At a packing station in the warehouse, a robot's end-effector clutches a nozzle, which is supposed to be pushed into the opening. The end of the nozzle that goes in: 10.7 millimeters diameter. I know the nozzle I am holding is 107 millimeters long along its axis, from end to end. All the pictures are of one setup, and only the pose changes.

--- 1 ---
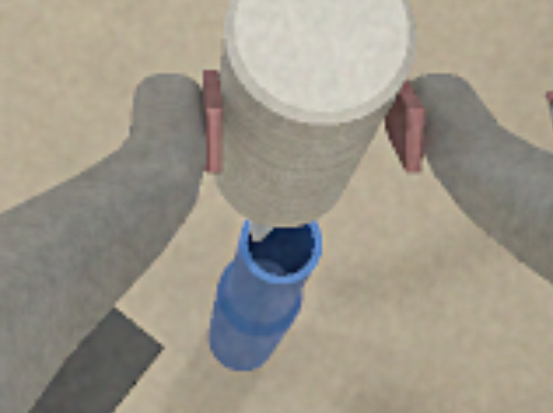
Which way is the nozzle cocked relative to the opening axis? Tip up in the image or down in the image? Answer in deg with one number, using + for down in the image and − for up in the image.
0.0
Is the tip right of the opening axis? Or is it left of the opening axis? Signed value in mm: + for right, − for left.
-4.3
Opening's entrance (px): [281, 242]
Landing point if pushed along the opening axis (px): [256, 238]

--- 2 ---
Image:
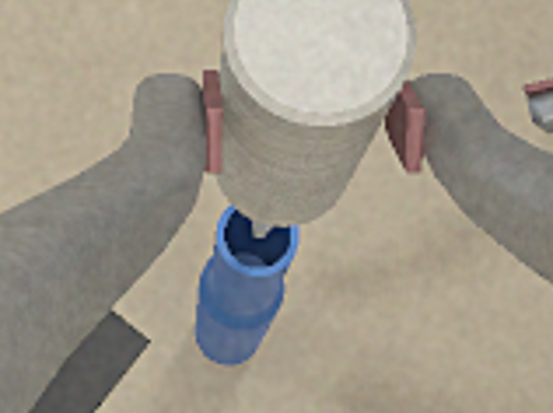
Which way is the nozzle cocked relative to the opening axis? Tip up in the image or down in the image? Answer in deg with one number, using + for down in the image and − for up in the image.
-0.2
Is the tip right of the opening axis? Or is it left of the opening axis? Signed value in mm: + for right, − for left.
0.2
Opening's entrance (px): [257, 234]
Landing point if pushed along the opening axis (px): [258, 235]

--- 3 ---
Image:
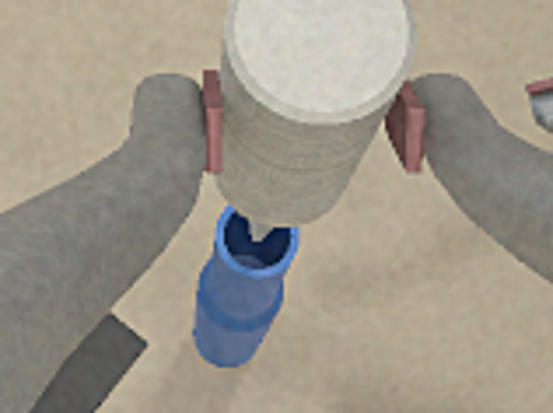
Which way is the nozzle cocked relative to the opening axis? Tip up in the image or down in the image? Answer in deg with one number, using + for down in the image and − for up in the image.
0.0
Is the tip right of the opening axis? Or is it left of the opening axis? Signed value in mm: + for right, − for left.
0.0
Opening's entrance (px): [257, 235]
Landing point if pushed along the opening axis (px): [257, 235]

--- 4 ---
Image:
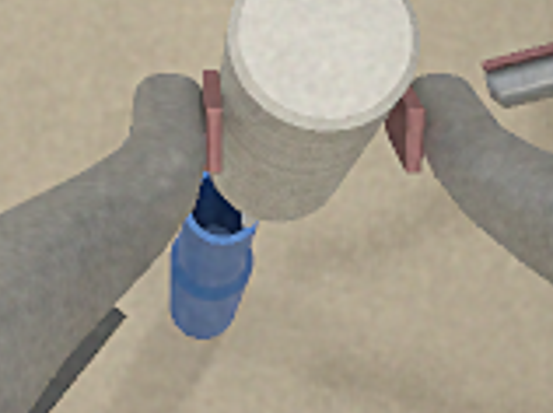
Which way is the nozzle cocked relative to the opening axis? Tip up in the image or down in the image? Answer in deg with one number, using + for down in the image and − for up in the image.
-1.0
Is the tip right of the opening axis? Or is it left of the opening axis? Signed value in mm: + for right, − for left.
4.0
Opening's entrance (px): [222, 204]
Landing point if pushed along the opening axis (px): [244, 231]

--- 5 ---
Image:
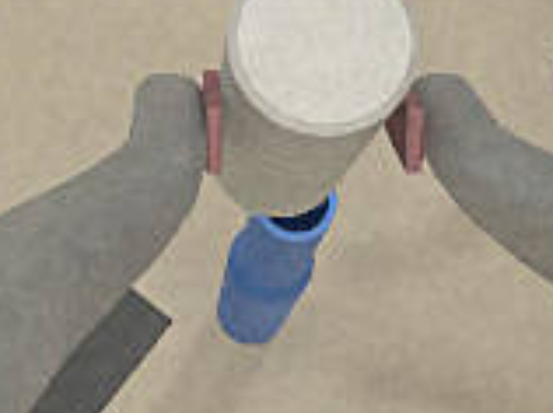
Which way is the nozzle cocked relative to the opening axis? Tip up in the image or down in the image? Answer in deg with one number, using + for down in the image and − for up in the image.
-2.8
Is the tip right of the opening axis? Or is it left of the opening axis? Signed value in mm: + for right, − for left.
-8.1
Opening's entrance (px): [295, 199]
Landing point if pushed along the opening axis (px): [249, 211]

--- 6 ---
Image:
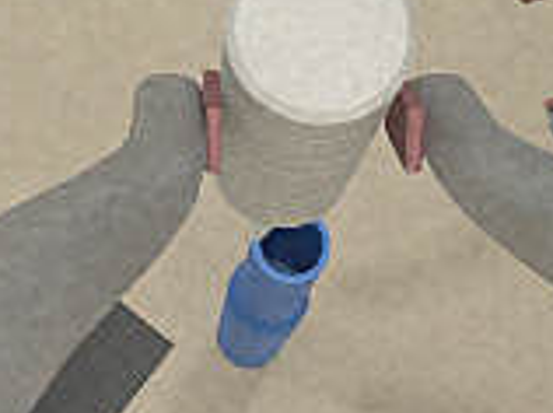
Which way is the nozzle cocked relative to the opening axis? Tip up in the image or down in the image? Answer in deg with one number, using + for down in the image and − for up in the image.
0.0
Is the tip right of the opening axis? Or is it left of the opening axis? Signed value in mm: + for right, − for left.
-7.1
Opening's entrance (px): [291, 243]
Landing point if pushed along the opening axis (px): [253, 249]

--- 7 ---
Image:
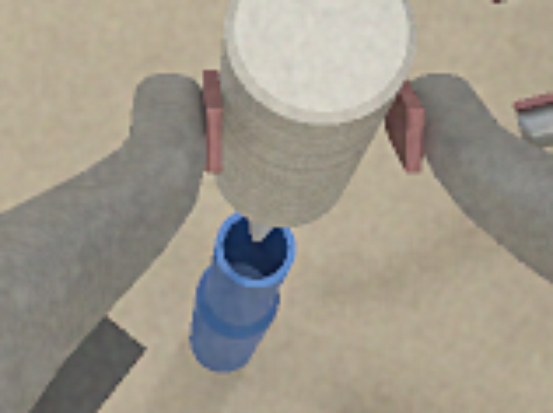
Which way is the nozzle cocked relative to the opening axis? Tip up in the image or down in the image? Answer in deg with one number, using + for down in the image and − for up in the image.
-0.1
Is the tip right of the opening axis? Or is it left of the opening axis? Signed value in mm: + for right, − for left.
-0.3
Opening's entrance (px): [255, 247]
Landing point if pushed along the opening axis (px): [253, 245]

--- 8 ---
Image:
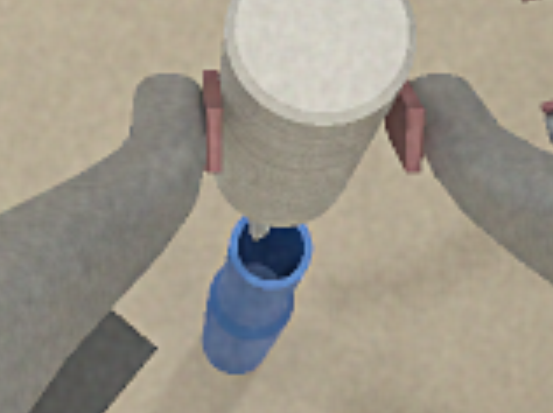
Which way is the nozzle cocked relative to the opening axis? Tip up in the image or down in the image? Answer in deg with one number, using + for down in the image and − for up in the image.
-0.2
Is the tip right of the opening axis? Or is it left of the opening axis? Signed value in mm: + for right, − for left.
-2.6
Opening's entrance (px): [270, 247]
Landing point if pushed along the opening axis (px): [256, 236]
